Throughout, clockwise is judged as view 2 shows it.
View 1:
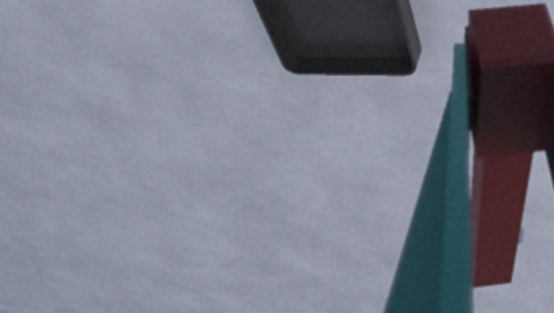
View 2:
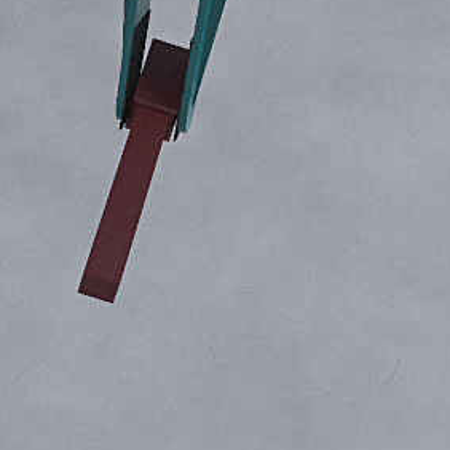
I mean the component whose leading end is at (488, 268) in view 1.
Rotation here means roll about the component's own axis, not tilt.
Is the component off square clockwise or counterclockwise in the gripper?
Clockwise
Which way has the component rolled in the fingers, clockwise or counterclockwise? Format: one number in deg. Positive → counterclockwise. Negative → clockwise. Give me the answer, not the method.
-9
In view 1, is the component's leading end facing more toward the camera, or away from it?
Away
